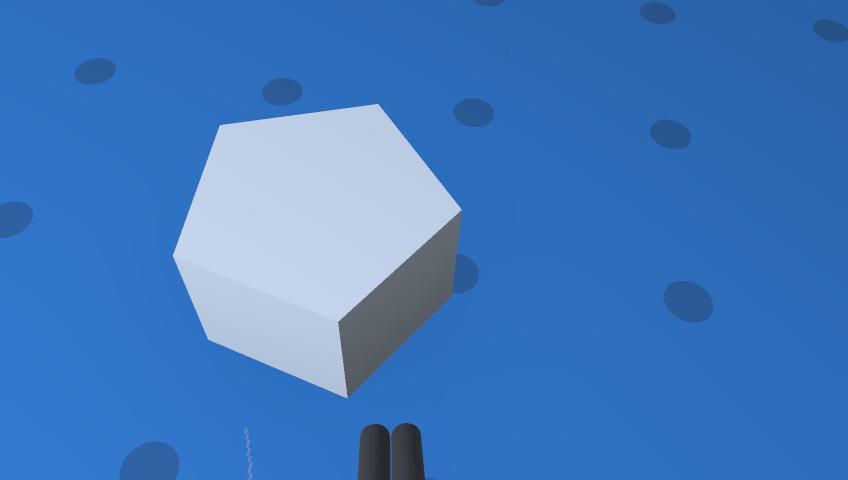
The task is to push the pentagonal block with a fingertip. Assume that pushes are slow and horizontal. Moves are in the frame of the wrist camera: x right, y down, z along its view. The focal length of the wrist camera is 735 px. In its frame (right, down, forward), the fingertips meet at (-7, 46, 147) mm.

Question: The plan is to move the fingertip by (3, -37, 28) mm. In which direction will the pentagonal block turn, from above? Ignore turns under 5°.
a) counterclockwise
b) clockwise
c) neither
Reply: a
